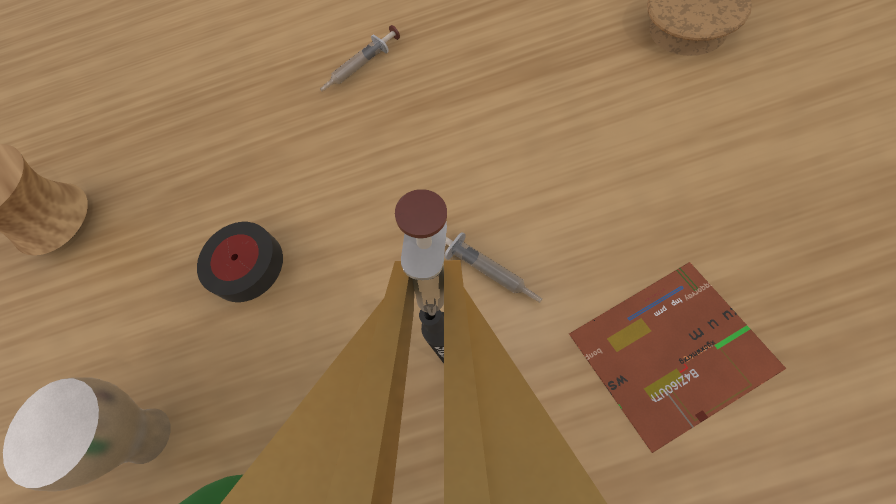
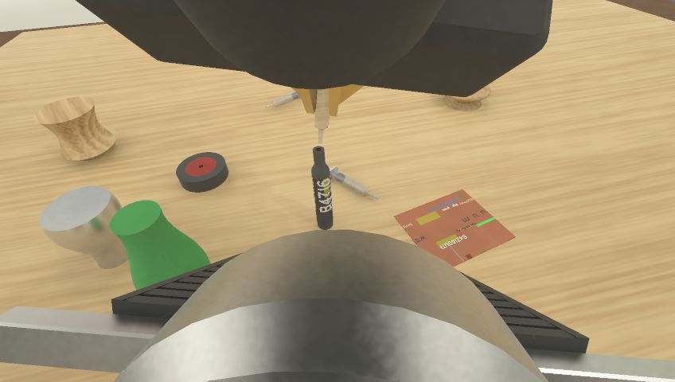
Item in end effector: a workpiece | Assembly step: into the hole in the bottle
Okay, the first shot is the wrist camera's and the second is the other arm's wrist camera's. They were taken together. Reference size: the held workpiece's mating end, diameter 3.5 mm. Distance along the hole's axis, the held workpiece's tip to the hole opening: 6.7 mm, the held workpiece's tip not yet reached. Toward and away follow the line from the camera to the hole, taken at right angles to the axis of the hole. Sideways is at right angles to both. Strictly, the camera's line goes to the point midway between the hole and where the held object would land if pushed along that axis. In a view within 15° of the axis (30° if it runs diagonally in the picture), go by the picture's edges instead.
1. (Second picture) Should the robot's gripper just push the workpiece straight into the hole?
No. Swing the workpiece's rear end 7 deg left, pivoting on its tip. Move the workpiece 1.7 mm left and 1.2 mm away from the camera. Then slide it straight in.
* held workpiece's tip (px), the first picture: (431,311)
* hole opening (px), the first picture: (429,314)
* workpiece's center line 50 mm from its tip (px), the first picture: (425,256)
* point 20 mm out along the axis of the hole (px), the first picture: (419,297)
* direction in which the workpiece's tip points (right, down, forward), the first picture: [0.02, 0.41, 0.91]
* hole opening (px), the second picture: (318,149)
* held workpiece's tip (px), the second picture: (320,142)
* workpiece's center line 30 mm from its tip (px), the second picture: (323,103)
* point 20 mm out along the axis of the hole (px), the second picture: (316,125)
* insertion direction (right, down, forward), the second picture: [0.04, 0.73, 0.69]
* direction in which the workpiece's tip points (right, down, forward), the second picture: [-0.10, 0.71, 0.69]
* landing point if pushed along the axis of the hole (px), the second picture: (320,150)
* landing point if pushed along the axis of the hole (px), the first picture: (434,316)

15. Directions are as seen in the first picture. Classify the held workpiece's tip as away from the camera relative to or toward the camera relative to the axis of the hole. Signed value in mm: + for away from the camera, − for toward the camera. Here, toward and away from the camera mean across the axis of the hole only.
-1.8

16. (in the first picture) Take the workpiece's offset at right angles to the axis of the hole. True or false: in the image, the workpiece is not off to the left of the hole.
True

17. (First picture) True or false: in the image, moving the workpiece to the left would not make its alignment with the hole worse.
True

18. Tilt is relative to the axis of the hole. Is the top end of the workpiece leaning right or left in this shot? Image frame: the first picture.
Right.

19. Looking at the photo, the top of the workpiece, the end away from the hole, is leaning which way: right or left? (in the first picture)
right
